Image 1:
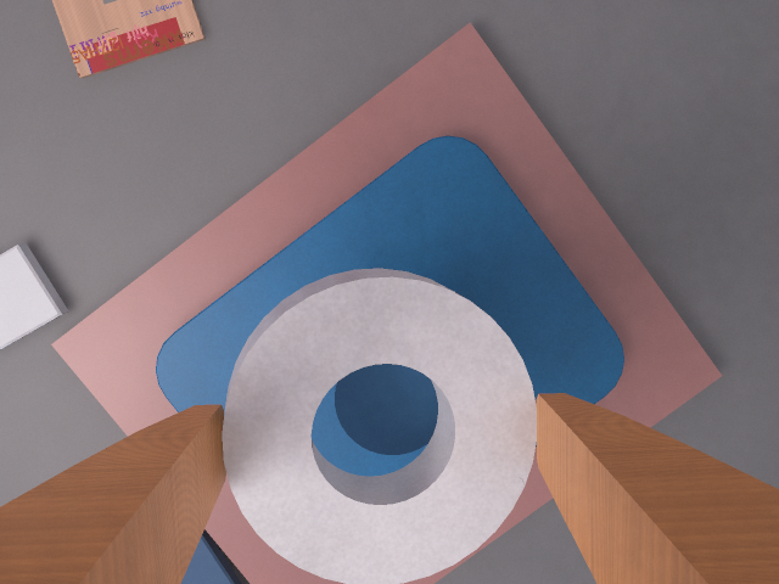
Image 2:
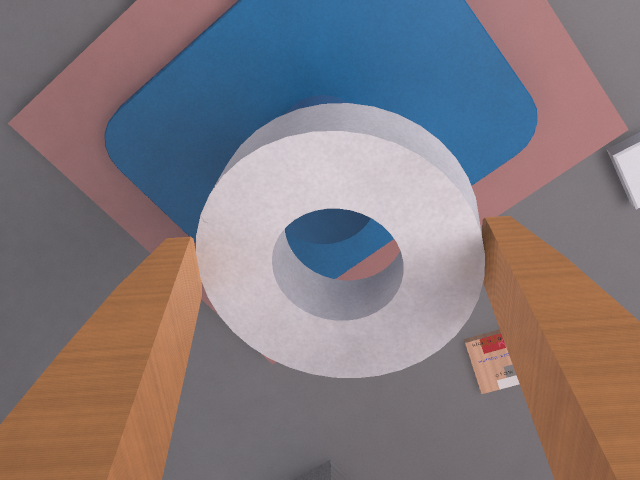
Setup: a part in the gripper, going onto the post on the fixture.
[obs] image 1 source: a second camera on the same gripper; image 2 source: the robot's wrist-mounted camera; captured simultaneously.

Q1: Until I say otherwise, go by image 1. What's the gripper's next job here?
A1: Swing the part's rear end 7.3 degrees left, pivoting on its leading end. Shift the part 0.004 m right and 0.001 m down in the image. Then guide it straight on.
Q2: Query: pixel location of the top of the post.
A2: (392, 398)
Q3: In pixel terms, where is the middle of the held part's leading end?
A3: (373, 412)
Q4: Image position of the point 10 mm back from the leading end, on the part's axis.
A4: (380, 427)
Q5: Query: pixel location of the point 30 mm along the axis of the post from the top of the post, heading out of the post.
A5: (397, 445)
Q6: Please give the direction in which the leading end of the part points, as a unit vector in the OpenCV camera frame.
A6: [-0.15, -0.13, 0.98]
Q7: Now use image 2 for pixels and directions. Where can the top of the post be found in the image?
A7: (323, 197)
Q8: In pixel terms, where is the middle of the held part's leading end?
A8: (344, 229)
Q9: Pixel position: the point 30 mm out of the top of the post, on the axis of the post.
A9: (325, 270)
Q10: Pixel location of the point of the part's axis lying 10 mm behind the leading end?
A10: (339, 254)
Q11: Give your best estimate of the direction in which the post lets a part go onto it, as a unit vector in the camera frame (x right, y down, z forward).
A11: [0.00, -0.50, 0.87]
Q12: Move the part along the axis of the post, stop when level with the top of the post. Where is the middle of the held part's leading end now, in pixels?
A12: (342, 201)
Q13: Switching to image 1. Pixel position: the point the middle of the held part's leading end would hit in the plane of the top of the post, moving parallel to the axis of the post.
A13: (372, 394)
